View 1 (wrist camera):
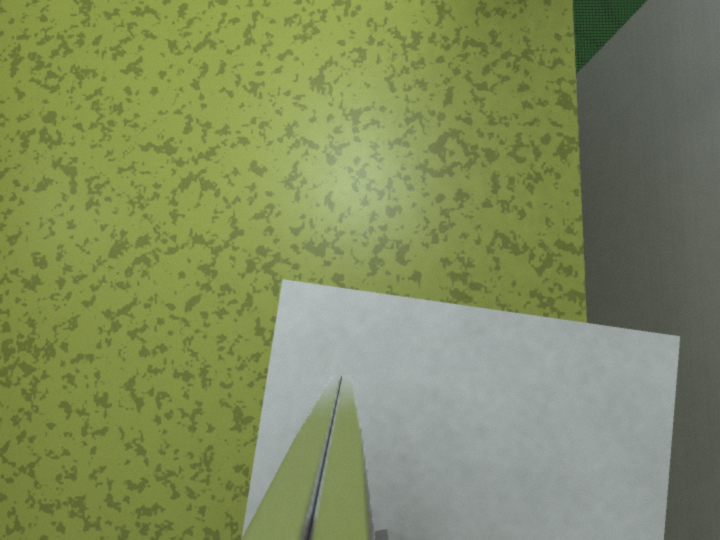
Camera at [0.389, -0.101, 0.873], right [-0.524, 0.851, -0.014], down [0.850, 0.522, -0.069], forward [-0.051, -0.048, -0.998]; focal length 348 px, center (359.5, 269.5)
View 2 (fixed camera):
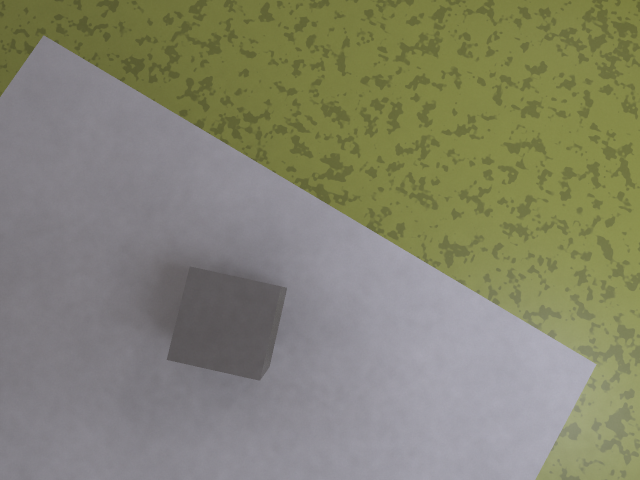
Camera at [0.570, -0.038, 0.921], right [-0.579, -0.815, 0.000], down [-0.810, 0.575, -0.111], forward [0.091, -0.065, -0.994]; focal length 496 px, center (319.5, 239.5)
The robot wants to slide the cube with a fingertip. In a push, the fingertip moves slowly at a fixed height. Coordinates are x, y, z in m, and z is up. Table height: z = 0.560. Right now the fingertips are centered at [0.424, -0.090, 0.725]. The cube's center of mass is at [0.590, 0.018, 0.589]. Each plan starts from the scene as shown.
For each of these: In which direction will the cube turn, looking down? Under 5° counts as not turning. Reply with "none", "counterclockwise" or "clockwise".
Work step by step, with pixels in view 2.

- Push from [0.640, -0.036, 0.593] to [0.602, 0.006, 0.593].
Center of mass: [232, 320]
Path: [256, 212] to [237, 294]
The line of the push goes through the center of mass.
That leaves almost no lever to turn it.
Answer: none

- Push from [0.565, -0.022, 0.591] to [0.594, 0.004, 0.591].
Center of mass: [232, 320]
Path: [304, 317] to [246, 304]
Looking along the push, its line passes 0.012 m right of the center of mass.
Pushing on the right turns it counterclockwise.
Answer: counterclockwise

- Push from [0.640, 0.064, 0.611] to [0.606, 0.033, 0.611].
Center of mass: [232, 320]
Path: [120, 298] to [192, 314]
The line of the push goes through the center of mass.
That leaves almost no lever to turn it.
Answer: none

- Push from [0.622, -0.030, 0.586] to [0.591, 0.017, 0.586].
Center of mass: [232, 320]
Path: [265, 239] to [233, 318]
The line of the push goes through the center of mass.
That leaves almost no lever to turn it.
Answer: none

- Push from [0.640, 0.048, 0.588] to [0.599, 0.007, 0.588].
Center of mass: [232, 320]
Path: [154, 285] to [239, 299]
Looking along the push, its line passes 0.014 m left of the center of mass.
Pushing on the left turns it clockwise.
Answer: clockwise

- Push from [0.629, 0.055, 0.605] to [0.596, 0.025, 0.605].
Center of mass: [232, 320]
Path: [146, 305] to [213, 320]
Looking along the push, its line passes 0.001 m right of the center of mass.
That leaves almost no lever to turn it.
Answer: none
